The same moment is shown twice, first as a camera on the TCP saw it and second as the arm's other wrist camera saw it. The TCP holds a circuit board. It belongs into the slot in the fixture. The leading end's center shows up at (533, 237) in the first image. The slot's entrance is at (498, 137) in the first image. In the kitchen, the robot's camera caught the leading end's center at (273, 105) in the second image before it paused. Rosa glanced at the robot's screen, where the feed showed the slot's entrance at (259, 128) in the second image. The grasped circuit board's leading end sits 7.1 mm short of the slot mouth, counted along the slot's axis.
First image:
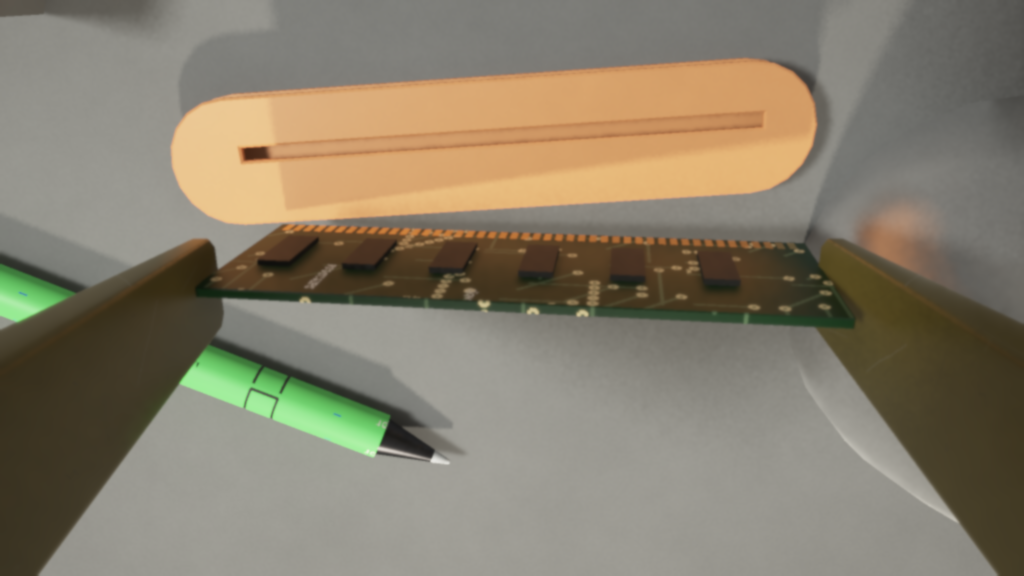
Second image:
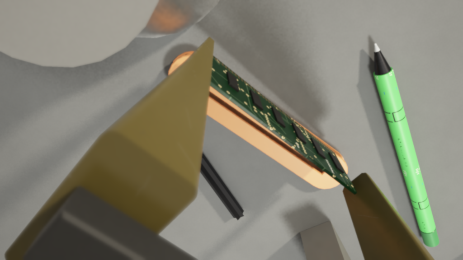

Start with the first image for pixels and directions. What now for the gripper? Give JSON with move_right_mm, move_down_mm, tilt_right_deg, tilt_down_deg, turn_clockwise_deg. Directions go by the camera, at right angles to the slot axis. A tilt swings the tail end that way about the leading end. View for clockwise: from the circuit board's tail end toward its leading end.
{"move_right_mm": -6.5, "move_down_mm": -16.6, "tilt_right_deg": 6, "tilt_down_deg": 0, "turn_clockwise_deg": -4}
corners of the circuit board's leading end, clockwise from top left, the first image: (295, 224), (790, 242), (789, 250), (296, 232)
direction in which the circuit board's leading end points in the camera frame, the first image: [0.13, -0.35, 0.93]
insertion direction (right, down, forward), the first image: [0.02, -0.35, 0.93]
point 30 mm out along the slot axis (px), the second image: (264, 158)
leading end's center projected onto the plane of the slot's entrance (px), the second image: (272, 100)
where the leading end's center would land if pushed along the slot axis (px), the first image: (534, 225)
